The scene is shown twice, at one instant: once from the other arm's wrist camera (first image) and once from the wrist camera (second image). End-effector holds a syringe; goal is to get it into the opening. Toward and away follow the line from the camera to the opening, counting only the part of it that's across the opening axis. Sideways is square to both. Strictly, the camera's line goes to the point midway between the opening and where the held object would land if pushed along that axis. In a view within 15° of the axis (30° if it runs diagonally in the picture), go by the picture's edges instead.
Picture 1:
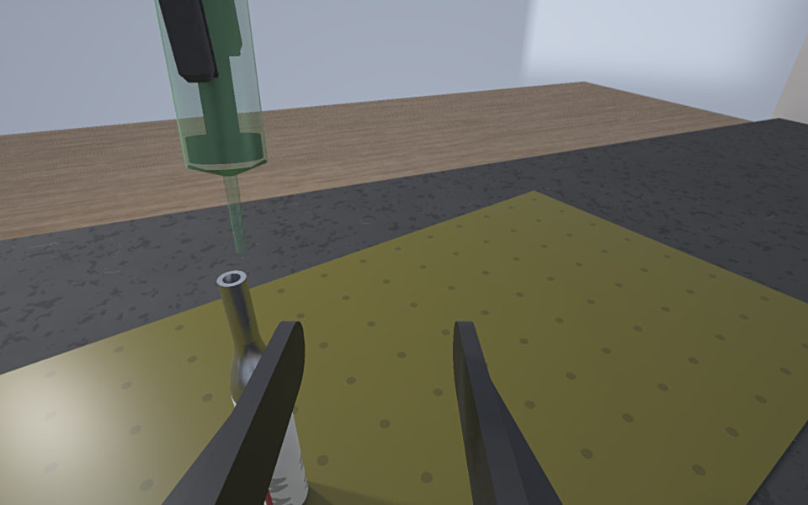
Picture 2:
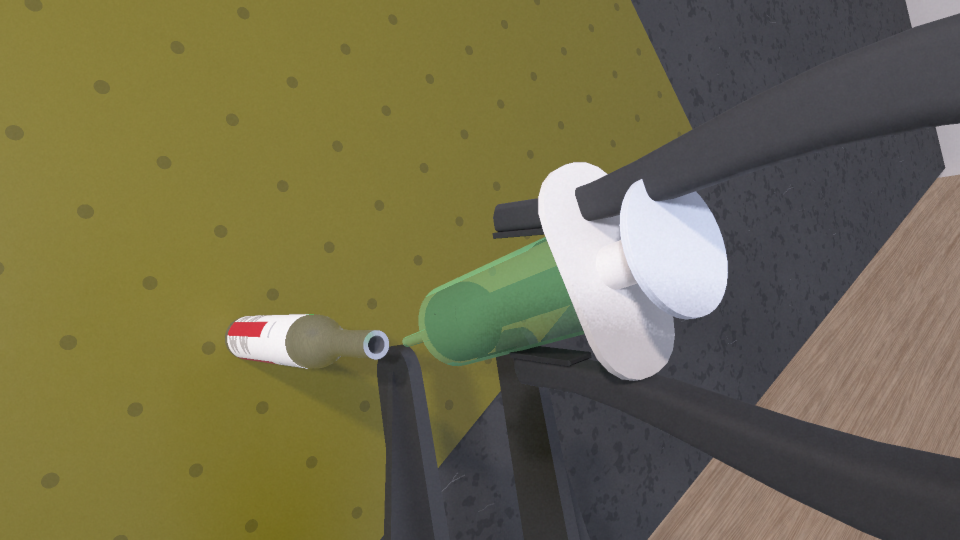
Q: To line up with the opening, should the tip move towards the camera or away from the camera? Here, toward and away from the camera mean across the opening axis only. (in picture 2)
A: Towards

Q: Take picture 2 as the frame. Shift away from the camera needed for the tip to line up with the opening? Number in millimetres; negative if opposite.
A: -4.5

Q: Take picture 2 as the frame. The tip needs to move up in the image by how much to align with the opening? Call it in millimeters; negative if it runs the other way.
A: -1.2

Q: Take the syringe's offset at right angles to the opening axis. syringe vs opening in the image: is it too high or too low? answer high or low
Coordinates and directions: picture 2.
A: high

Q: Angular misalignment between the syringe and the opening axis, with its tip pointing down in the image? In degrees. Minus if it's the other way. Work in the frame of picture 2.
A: 11

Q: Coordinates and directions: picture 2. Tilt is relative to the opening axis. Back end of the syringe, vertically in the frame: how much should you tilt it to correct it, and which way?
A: 11°, down

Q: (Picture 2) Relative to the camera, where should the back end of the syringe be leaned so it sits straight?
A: Away from the camera

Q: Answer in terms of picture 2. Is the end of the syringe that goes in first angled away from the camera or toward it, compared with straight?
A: away
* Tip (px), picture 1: [241, 251]
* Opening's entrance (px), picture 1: [231, 278]
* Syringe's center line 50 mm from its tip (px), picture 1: [211, 58]
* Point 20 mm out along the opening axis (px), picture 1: [216, 217]
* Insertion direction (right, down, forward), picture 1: [0.00, 0.85, 0.52]
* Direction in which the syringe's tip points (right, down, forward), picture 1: [0.02, 0.94, 0.34]
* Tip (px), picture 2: [407, 341]
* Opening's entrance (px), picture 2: [376, 344]
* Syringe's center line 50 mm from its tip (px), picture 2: [518, 301]
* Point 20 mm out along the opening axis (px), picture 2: [413, 346]
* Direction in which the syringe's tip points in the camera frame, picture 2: [-0.57, 0.26, 0.78]
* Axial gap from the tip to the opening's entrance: 9.1 mm
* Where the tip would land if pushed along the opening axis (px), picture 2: [390, 341]
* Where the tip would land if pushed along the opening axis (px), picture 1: [248, 277]
